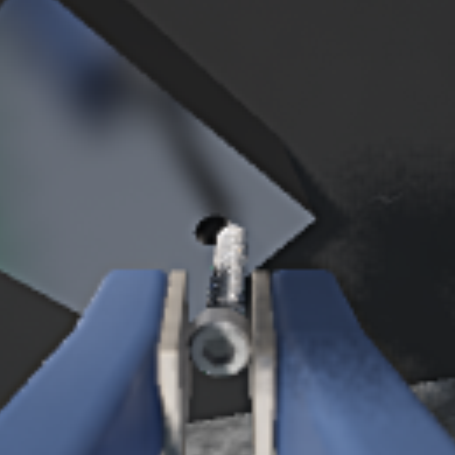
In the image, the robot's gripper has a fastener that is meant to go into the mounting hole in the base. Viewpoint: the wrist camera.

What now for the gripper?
Tilt the fastener's tail end 10° to the right and 20° away from the viewer, pivoting on its tip. Move the fastener 3.1 mm to the left and 0.9 mm toward the viewer. Then slide it straight in.
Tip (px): (233, 239)
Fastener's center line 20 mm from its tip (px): (227, 286)
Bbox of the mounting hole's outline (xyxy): [195, 215, 231, 245]
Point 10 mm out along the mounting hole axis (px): (223, 264)
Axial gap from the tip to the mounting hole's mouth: 3.1 mm
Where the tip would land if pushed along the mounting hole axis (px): (229, 229)
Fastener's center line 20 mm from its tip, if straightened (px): (256, 312)
